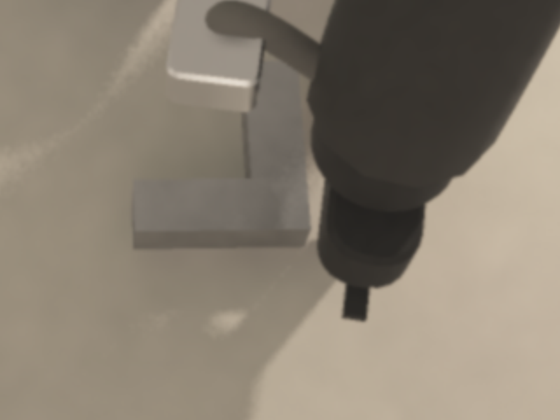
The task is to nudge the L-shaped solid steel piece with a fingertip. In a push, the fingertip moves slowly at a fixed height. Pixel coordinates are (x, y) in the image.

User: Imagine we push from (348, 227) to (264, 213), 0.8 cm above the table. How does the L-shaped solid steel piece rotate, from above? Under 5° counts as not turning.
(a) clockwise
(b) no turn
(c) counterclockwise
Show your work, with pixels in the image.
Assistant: In the image, it goes mostly left.
The center of mass is at (242, 176).
The push's line passes below the center of mass.
Pushing left, below the center of mass, turns it clockwise.
Answer: a
